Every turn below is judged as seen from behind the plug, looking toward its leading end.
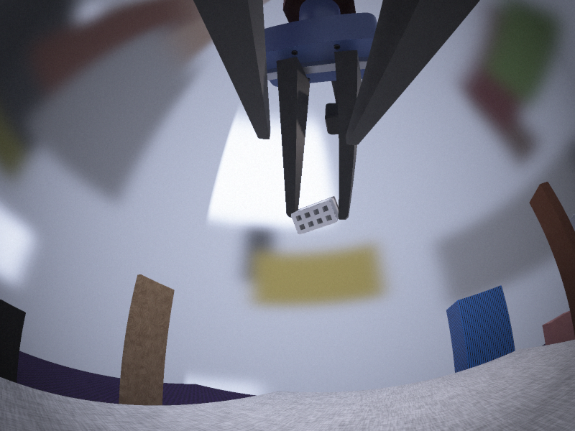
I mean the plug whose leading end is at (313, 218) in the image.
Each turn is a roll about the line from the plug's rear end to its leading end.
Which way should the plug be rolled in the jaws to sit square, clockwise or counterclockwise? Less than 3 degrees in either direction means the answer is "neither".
Counterclockwise
